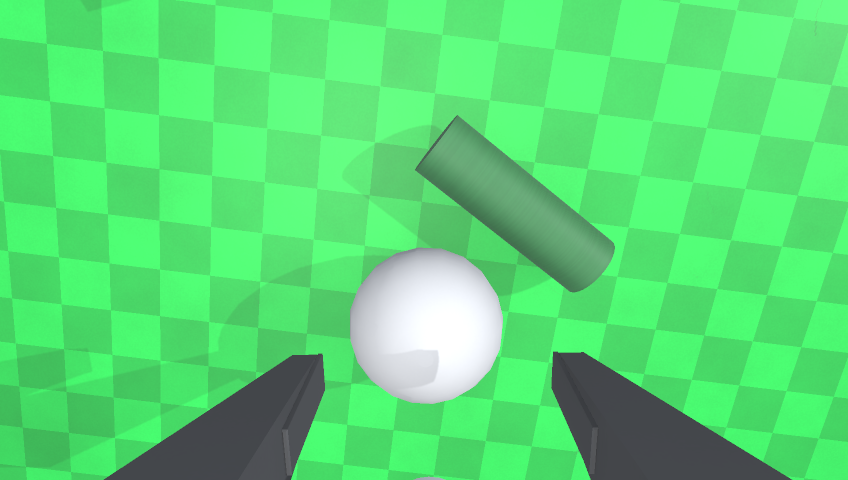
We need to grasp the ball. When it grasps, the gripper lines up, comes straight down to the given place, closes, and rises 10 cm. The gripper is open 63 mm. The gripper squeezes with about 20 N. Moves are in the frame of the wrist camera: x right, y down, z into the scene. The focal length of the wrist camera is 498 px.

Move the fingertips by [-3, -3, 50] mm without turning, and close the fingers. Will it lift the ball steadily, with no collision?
Yes

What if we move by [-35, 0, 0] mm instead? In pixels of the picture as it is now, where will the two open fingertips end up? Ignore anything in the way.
[196, 371] and [423, 369]

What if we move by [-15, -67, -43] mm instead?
[202, 84] and [531, 77]

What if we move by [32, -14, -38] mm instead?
[446, 350] and [761, 347]
